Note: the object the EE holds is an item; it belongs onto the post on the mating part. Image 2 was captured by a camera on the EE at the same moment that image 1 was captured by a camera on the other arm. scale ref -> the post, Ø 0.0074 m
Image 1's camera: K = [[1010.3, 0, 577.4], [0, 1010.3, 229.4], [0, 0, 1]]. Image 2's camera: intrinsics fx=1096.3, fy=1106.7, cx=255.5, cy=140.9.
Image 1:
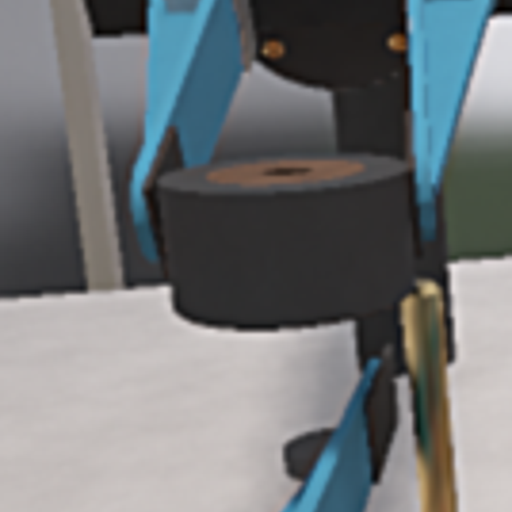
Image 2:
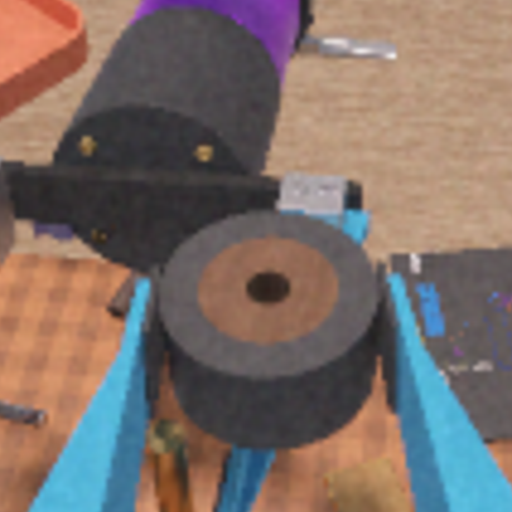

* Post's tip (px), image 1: [420, 283]
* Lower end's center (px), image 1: [297, 296]
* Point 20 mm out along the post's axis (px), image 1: [411, 177]
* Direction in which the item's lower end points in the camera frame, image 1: [0.02, 0.98, 0.21]
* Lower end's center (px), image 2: [273, 364]
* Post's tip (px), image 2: [164, 430]
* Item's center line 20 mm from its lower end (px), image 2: [268, 294]
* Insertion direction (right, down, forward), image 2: [0.02, 0.72, 0.69]
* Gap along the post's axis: 2.0 mm
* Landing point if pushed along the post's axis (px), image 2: [273, 370]
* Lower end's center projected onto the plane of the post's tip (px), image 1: [298, 307]
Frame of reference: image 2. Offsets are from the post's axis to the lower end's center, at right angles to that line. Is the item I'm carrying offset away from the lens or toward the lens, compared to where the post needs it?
It's offset away from the lens.
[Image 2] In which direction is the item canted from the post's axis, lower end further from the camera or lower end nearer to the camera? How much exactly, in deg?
Nearer, 4°
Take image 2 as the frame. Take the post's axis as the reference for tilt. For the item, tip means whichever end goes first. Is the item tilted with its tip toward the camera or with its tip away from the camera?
It's tilted 4° with its tip toward the camera.
